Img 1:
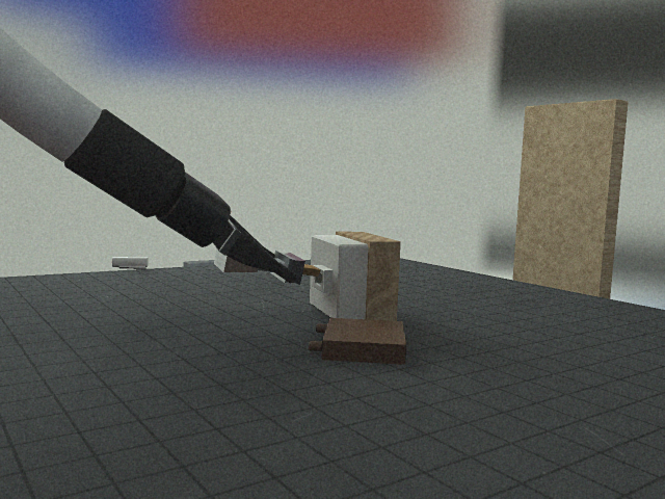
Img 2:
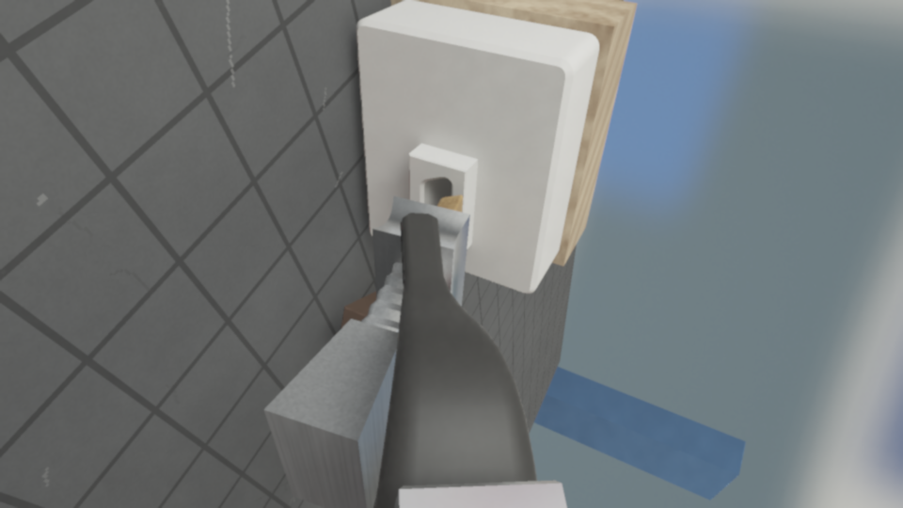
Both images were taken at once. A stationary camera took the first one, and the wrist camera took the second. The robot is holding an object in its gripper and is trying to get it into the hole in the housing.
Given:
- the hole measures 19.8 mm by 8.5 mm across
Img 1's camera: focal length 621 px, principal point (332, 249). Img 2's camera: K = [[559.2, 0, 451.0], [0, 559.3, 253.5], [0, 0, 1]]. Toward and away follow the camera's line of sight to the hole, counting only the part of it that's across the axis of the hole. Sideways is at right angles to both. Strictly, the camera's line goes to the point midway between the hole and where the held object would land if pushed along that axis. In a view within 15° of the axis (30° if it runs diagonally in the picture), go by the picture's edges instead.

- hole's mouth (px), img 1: (317, 278)
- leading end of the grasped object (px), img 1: (316, 271)
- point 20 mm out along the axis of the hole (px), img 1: (293, 279)
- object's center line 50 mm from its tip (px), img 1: (255, 262)
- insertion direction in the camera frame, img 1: [0.94, 0.00, 0.33]
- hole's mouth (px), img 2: (435, 207)
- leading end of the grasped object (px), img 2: (451, 217)
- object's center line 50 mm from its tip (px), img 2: (380, 355)
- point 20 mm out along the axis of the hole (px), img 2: (398, 244)
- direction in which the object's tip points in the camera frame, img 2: [0.30, -0.64, 0.70]
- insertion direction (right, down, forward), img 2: [0.46, -0.54, 0.70]
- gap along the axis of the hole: 1.8 mm
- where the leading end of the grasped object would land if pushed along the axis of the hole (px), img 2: (453, 213)
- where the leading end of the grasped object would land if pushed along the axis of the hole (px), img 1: (318, 271)

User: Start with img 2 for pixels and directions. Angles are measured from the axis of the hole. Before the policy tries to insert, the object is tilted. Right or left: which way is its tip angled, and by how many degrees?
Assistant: Left, 10 degrees

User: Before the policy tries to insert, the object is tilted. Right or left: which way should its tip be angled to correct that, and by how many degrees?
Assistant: Right, 10 degrees

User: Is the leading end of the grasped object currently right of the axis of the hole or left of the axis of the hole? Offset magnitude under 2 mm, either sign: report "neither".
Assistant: right

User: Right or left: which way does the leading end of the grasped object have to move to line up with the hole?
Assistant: left

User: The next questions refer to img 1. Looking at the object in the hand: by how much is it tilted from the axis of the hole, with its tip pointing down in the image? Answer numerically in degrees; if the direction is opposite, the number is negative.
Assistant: 9

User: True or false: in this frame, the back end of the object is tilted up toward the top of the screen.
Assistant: True
